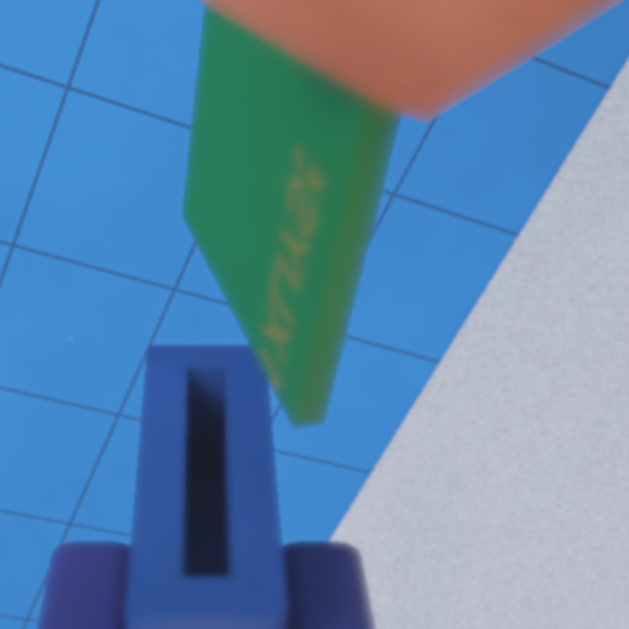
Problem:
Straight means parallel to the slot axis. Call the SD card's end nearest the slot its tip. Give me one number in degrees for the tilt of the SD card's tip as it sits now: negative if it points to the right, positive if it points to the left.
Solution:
+6°
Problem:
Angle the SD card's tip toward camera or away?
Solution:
toward
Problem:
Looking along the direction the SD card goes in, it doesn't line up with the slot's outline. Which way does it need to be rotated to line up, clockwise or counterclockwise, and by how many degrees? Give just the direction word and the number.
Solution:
clockwise 19
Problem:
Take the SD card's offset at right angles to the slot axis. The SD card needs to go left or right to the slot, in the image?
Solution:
Left
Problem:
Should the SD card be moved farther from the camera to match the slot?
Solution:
No
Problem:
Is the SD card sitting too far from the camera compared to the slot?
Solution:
Yes
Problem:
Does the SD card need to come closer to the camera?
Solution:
Yes.
